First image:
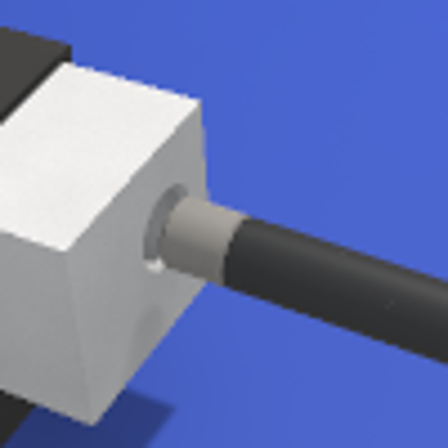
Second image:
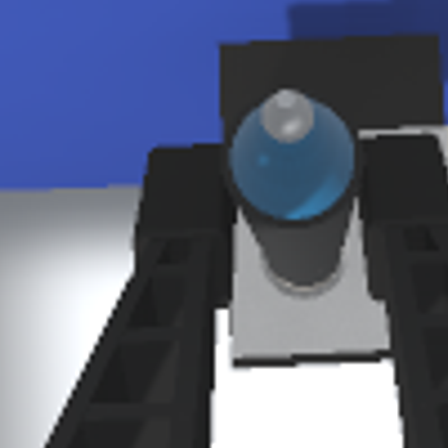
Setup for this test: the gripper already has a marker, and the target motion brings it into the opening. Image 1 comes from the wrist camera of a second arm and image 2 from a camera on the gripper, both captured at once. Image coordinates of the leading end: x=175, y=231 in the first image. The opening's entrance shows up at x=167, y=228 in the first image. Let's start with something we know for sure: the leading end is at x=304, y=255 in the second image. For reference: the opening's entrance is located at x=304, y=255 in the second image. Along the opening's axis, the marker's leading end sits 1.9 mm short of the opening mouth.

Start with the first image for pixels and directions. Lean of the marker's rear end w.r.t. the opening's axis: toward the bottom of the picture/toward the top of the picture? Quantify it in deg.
0 deg

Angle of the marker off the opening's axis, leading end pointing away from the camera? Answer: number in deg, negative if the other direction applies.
0

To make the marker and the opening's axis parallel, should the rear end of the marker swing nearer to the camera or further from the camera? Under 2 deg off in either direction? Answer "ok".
ok

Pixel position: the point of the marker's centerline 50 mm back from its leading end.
x=422, y=314

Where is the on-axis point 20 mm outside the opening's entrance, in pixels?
x=261, y=259

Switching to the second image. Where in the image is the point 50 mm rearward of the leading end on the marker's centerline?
x=301, y=227

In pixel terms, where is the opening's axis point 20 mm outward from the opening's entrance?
x=303, y=246

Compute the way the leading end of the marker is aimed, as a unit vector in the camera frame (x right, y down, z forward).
[-0.04, 0.19, 0.98]

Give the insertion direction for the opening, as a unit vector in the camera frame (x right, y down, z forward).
[-0.04, 0.19, 0.98]

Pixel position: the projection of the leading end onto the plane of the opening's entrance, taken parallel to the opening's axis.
x=304, y=255

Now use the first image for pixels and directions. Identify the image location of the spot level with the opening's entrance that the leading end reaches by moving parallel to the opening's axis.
x=166, y=228
